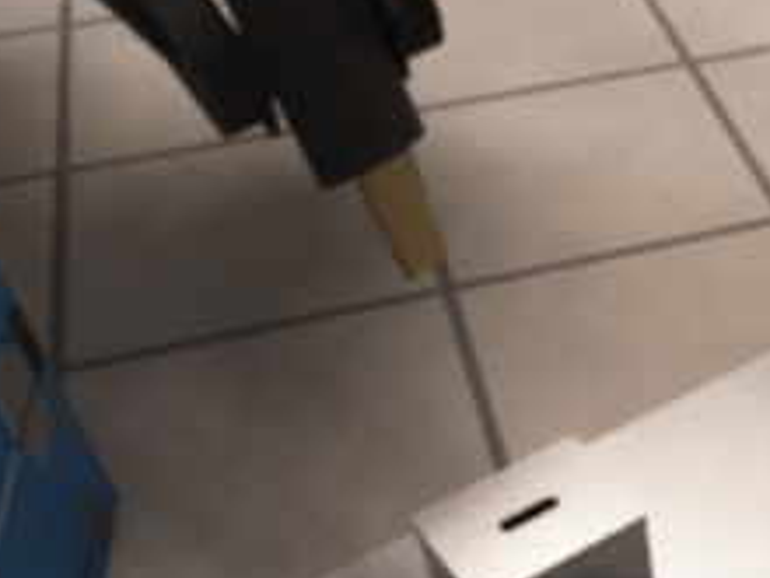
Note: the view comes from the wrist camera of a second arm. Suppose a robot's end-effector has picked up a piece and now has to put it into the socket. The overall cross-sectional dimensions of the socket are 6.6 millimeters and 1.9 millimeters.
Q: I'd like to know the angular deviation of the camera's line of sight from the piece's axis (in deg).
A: 72
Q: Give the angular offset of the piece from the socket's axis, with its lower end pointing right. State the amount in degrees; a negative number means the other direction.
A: 12
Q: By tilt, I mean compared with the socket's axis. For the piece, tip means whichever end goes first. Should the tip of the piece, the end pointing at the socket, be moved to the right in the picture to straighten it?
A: No
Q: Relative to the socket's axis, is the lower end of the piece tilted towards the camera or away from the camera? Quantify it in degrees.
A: 17 degrees towards
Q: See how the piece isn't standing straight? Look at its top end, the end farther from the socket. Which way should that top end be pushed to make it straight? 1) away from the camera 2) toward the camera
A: 2
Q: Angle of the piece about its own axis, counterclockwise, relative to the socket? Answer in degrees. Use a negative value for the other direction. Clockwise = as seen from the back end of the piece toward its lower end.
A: 28
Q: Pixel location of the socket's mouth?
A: (529, 514)
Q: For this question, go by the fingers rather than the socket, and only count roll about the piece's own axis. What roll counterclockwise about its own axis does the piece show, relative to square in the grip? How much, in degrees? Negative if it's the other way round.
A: 28
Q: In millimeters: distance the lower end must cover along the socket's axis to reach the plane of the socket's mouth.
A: 16.3 mm
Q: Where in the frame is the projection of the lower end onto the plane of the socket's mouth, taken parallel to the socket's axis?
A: (459, 389)
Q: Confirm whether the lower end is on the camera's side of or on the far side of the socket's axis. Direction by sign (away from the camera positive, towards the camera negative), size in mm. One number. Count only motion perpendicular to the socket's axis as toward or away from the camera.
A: 20.8
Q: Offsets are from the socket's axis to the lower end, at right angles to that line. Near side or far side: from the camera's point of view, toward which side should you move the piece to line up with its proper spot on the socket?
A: Near side
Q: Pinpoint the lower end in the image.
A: (427, 266)
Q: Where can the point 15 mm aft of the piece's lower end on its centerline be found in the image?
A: (357, 123)
